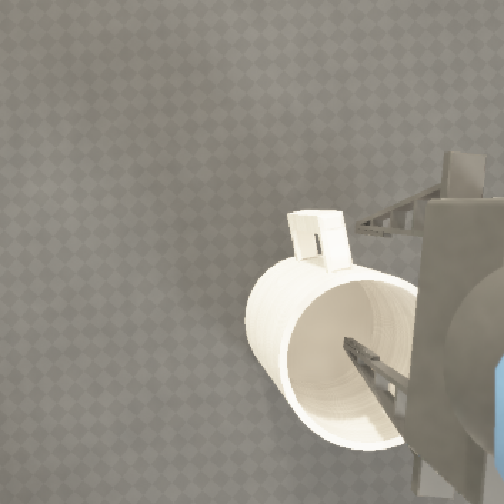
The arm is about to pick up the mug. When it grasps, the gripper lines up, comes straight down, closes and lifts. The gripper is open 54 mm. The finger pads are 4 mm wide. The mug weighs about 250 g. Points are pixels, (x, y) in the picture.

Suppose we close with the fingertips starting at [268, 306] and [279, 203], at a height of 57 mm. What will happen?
A finger hits the mug on the way in.
